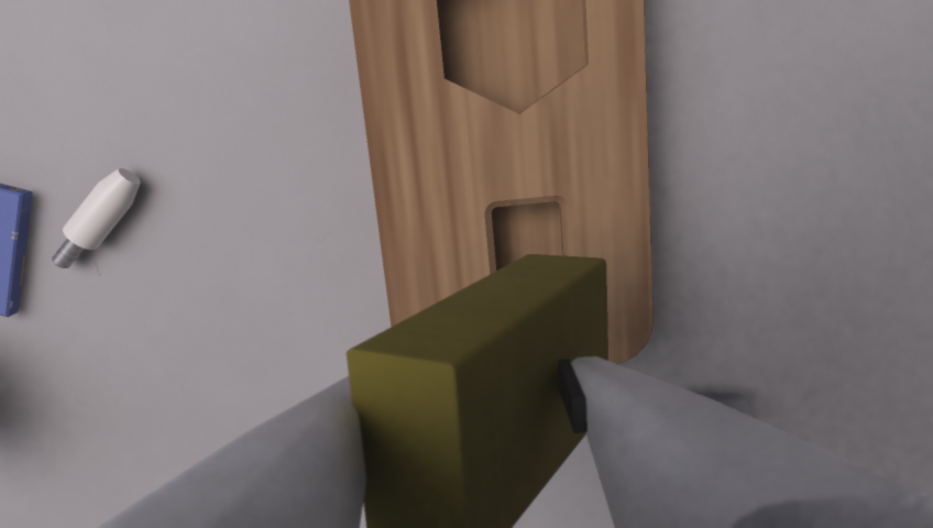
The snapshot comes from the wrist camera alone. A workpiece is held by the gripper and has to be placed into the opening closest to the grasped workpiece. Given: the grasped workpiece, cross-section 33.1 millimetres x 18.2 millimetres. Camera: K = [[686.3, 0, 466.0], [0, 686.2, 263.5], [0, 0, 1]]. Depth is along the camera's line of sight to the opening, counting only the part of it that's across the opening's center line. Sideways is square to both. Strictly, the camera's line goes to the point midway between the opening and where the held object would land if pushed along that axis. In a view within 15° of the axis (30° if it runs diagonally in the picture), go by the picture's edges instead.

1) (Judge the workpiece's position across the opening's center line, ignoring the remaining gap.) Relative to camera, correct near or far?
Near
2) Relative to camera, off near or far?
Far
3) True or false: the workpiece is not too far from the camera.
False
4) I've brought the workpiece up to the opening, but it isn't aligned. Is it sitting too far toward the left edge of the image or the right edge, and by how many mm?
The right edge, 1.5 mm
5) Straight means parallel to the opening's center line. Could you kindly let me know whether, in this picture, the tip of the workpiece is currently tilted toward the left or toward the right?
The tip is tilted toward the right.
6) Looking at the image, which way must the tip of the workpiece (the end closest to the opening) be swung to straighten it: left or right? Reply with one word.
left
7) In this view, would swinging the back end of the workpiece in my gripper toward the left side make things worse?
Yes
